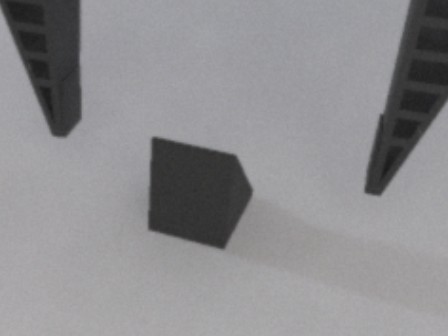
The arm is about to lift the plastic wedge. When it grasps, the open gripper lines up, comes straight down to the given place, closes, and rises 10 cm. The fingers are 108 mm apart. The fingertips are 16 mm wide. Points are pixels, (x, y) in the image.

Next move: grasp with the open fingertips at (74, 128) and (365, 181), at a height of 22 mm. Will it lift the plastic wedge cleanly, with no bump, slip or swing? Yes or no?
No
